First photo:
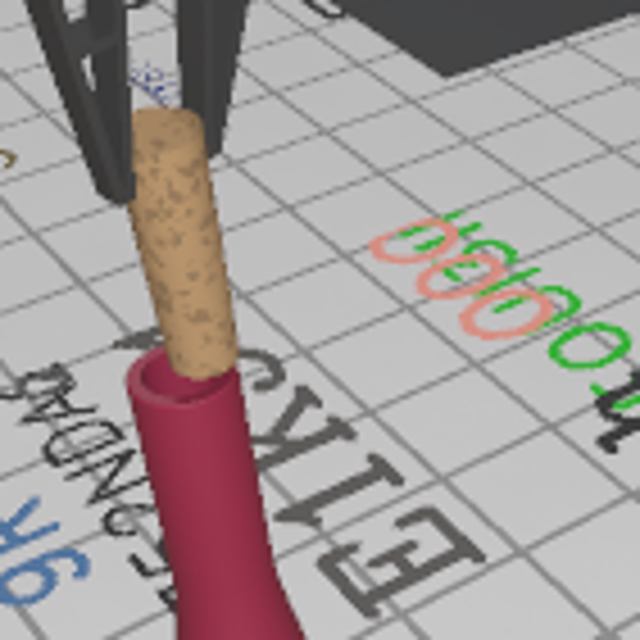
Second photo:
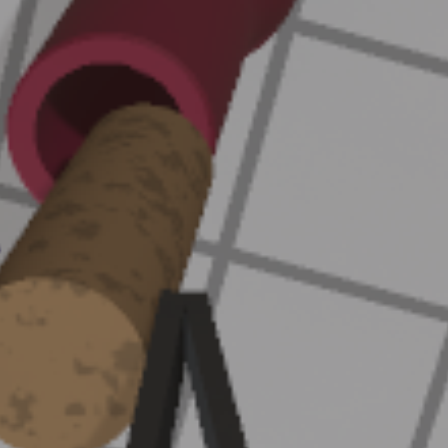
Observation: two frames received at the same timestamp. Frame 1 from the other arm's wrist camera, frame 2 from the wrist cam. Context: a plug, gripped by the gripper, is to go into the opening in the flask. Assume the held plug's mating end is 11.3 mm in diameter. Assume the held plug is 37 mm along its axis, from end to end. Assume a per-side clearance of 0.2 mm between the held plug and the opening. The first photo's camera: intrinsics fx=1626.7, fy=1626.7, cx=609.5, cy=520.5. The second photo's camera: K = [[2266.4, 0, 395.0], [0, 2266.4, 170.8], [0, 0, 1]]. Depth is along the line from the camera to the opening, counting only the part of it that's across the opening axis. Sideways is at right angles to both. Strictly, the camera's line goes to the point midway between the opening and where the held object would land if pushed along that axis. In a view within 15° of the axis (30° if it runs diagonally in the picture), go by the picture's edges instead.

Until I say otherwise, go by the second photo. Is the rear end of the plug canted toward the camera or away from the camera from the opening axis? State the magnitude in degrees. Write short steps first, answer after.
Tip at (147,167)
30 mm back along its center line: (73,322)
If it were straight, that would be at (89,311)
The difference has a component of 16.4 px away from the camera
At about 14.47 px/mm, that's 16.4 / 14.47 = 1.1 mm
Its rear end leans asin(1.1 / 30) = 2° that way, so its tip points toward the camera
=> away, 2°
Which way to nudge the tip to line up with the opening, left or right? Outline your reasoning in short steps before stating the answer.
Tip at (147,167), opening at (110,135)
Gap along the axis ≈ 1.9 mm
Pushed straight in, it lands at (150,160)
Its miss has a component of 46.7 px right
Scale that way ≈ 13.05 px/mm
Offset = 46.7 / 13.05 = 3.6 mm
=> left
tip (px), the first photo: (204,356)
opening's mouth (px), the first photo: (181,372)
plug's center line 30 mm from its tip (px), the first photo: (165,178)
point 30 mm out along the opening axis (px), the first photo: (142,190)
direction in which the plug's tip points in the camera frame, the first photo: [-0.01, 0.71, 0.70]
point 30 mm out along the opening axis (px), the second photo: (45,271)
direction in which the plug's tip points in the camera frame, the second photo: [0.05, -0.33, 0.94]
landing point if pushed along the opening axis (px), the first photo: (206,366)
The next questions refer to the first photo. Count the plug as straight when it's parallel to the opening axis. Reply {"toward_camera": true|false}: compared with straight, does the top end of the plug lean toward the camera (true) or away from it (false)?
{"toward_camera": true}
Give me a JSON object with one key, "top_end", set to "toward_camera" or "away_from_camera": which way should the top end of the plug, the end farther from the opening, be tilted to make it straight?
{"top_end": "away_from_camera"}
